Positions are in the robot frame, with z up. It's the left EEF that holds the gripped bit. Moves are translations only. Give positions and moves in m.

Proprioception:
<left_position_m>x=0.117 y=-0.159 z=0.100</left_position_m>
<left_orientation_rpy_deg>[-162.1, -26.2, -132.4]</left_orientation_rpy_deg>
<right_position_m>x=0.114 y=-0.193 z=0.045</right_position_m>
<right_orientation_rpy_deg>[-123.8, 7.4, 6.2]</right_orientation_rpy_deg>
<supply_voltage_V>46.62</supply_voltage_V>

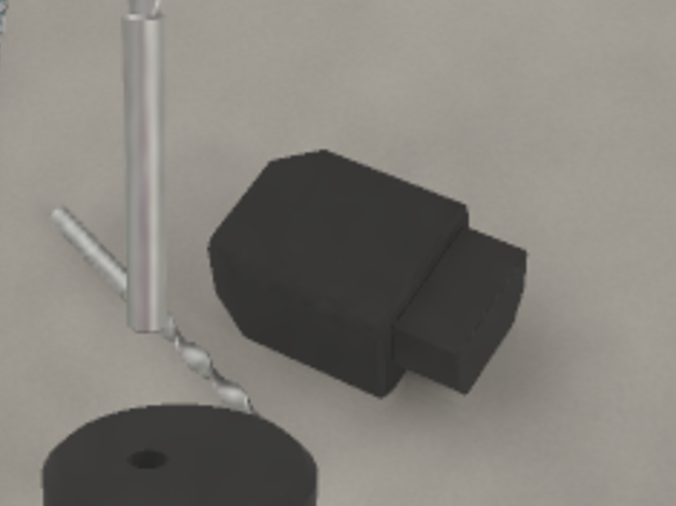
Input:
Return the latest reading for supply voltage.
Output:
46.62 V
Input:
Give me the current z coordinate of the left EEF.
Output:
0.100 m
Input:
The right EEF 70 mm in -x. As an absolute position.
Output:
x=0.044 y=-0.193 z=0.045
